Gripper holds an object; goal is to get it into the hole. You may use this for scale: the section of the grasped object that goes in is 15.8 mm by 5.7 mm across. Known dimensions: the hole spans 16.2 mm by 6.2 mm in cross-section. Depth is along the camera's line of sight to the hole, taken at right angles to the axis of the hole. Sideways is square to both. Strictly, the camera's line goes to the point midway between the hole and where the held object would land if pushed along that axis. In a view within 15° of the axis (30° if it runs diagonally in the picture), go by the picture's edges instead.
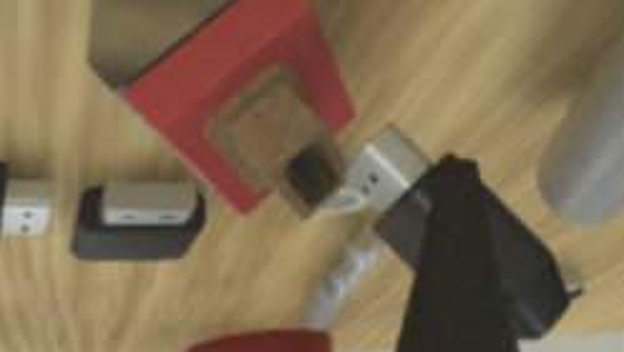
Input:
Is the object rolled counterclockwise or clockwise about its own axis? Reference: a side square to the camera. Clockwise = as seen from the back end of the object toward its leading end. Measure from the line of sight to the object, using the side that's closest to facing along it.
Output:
clockwise
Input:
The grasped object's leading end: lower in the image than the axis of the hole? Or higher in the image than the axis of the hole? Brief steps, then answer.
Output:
Leading end at (365, 149), hole at (314, 176)
Gap along the axis ≈ 3.7 mm
Pushed straight in, it lands at (346, 131)
Its miss has a component of 54.6 px up in the image
Scale that way ≈ 7.9 px/mm
Offset = 54.6 / 7.9 = 6.9 mm
=> higher
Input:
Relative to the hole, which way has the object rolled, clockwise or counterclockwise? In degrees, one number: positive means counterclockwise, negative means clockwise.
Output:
-7
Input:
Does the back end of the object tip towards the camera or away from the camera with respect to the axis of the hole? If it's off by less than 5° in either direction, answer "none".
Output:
away
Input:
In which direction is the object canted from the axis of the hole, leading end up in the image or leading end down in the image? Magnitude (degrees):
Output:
up, 1°
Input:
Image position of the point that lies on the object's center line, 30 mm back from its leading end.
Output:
(535, 320)
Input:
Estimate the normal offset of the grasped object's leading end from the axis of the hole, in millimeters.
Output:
7.5 mm
